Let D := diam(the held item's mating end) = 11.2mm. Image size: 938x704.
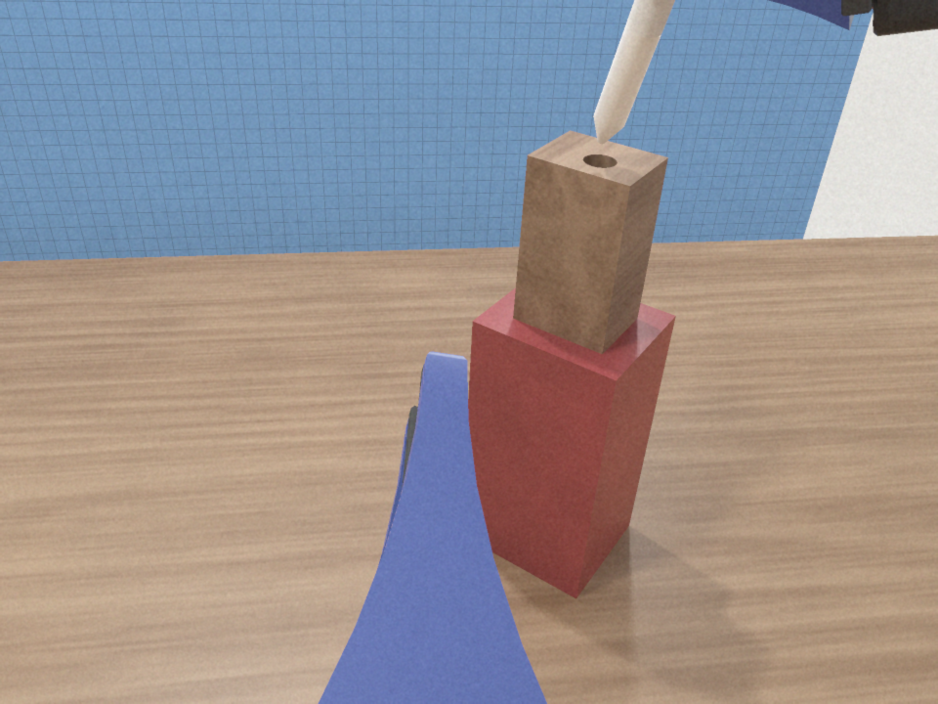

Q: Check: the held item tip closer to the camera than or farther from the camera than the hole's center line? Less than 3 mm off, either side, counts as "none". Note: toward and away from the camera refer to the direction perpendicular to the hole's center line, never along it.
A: none
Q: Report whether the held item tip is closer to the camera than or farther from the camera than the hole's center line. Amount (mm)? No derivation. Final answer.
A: closer, 1.0 mm
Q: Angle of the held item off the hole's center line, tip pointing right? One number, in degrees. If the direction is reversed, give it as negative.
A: -10
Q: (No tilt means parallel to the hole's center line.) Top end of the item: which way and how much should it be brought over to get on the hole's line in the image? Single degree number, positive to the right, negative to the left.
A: -10°
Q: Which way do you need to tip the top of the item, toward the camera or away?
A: away
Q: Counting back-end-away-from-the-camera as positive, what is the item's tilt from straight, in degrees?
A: -20 degrees
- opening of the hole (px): (600, 161)
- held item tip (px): (601, 141)
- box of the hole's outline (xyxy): [583, 154, 617, 168]
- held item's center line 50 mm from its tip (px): (647, 18)
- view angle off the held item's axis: 50 degrees
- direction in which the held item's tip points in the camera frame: [-0.15, 0.53, 0.83]
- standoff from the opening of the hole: 7.7 mm
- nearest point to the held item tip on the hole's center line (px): (603, 140)
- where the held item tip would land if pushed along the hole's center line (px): (598, 161)
